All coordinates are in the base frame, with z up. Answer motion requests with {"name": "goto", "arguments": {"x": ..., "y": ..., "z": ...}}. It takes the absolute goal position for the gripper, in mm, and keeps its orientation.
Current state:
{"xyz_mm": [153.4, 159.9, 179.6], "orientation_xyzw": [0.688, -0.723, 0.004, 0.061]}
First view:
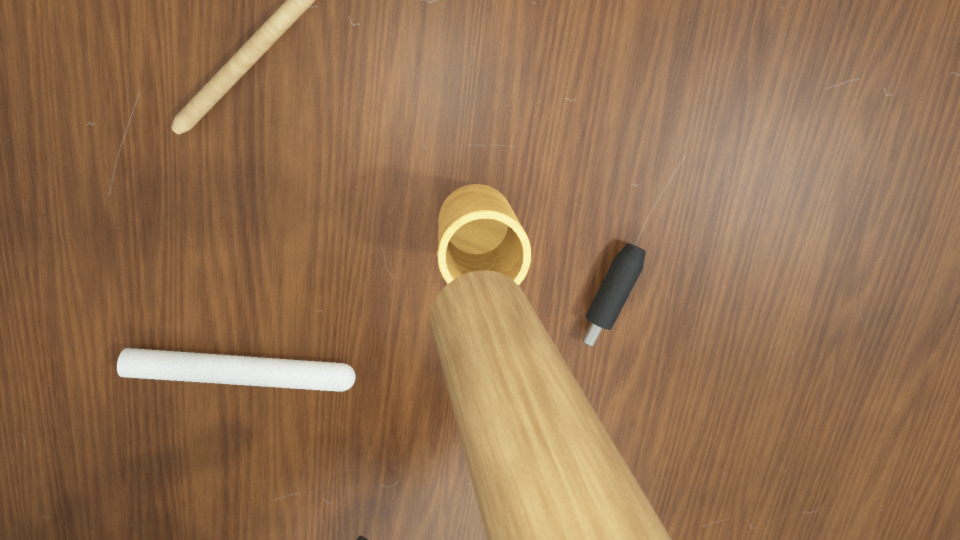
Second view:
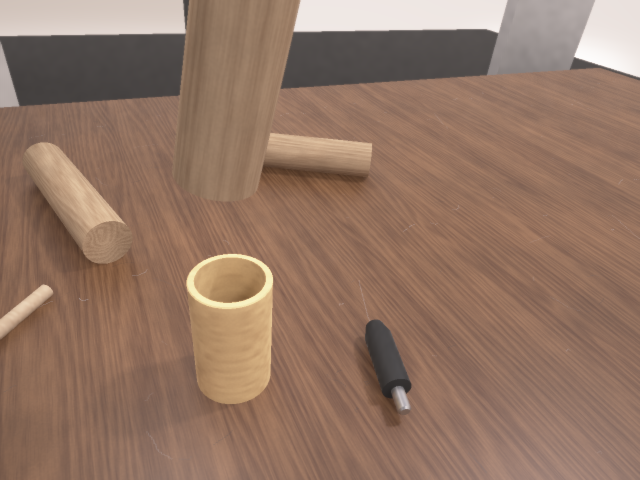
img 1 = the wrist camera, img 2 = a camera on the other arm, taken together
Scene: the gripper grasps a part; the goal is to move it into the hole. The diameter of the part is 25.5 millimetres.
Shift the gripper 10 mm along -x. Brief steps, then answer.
Now at [153.4, 159.9, 179.6]
Move by [-10.0, 0.0, 0.0]
x: 153.4 - 10.0 = 143.4
y: 159.9 + 0.0 = 159.9
z: 179.6 + 0.0 = 179.6
Answer: {"name": "goto", "arguments": {"x": 143.4, "y": 159.9, "z": 179.6}}
